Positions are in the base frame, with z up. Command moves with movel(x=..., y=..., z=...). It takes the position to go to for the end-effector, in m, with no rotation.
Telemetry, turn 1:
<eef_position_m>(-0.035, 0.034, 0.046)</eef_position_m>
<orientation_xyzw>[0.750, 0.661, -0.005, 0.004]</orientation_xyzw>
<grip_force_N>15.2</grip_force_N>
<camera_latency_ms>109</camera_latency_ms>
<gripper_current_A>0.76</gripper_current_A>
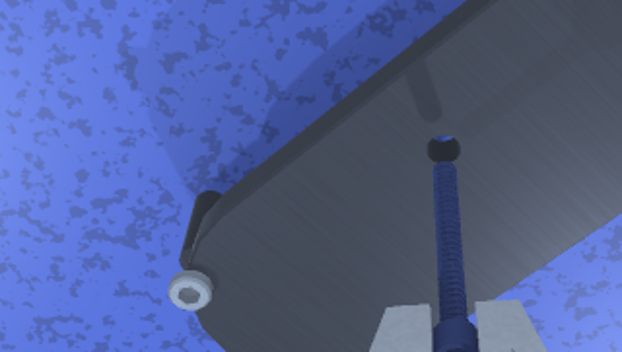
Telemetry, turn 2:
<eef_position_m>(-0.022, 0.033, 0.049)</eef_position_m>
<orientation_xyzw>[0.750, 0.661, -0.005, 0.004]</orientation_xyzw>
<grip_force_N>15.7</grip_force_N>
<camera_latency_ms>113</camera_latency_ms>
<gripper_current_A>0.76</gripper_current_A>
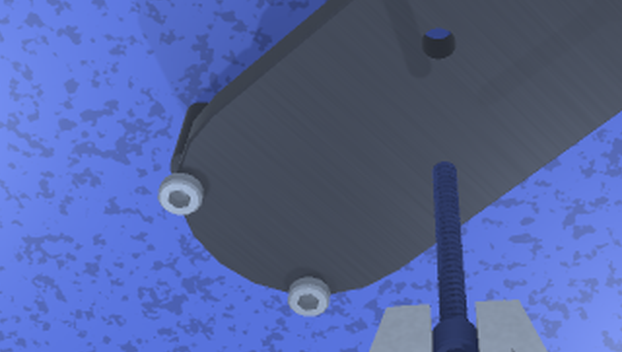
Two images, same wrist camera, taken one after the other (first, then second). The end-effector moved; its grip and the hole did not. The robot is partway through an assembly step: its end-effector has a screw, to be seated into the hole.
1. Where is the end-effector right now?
(-0.022, 0.033, 0.049)
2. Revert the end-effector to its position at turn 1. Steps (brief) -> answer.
Now at (-0.022, 0.033, 0.049)
Move by (-0.013, 0.001, -0.003)
x: -0.022 - 0.013 = -0.035
y: 0.033 + 0.001 = 0.034
z: 0.049 - 0.003 = 0.046
So: movel(x=-0.035, y=0.034, z=0.046)
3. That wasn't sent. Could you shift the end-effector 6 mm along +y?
movel(x=-0.022, y=0.039, z=0.049)
